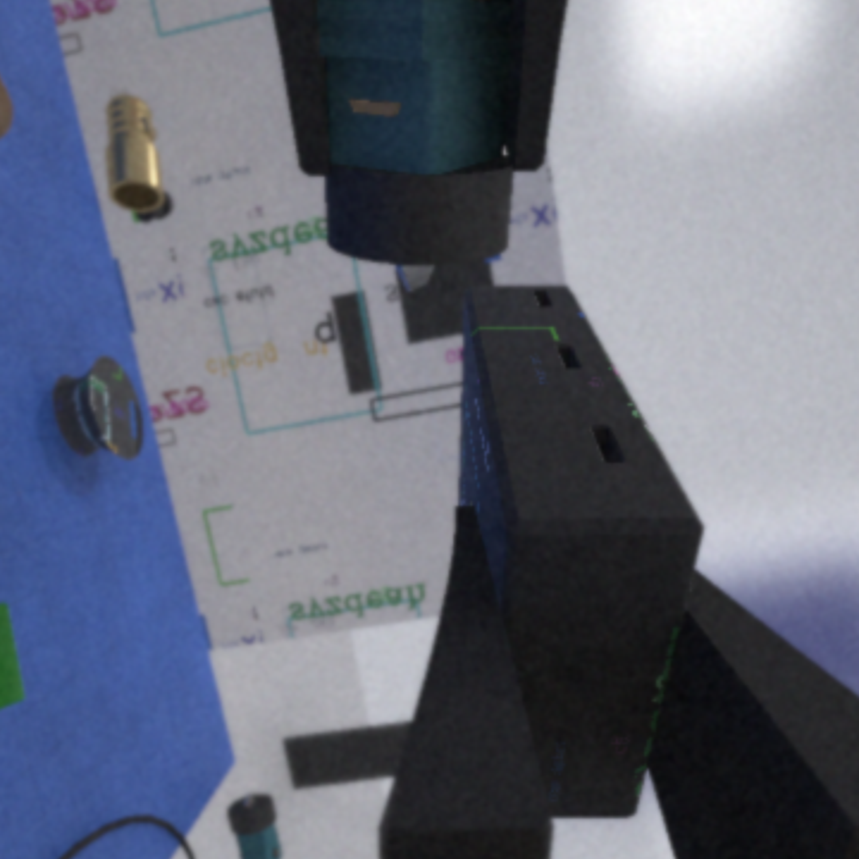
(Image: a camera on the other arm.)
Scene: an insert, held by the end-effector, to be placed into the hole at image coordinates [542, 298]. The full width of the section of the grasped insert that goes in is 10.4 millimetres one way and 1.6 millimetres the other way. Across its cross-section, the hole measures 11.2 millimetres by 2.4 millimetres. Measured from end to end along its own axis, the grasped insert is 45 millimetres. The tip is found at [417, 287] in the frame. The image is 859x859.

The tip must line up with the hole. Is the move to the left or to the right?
right

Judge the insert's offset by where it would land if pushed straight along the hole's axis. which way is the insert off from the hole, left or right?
left
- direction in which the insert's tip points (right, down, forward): [-0.02, 0.82, 0.57]
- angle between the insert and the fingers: 5 degrees
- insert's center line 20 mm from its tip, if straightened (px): [416, 130]

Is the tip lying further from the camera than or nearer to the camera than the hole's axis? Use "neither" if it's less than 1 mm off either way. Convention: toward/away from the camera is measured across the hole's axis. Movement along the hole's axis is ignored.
nearer
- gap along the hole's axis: 16.0 mm

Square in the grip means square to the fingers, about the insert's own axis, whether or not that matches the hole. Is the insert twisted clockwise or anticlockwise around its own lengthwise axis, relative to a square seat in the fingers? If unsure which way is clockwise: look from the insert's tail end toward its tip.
clockwise
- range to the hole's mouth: 17.5 cm
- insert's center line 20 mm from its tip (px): [419, 130]

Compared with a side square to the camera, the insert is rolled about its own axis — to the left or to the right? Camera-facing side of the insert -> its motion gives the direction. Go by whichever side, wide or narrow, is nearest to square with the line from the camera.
left
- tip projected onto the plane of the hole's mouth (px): [417, 391]

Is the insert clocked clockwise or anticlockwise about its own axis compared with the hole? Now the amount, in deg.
31 degrees clockwise

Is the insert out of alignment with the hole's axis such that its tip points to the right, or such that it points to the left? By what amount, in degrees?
1 degree left
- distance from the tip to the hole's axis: 54.9 mm
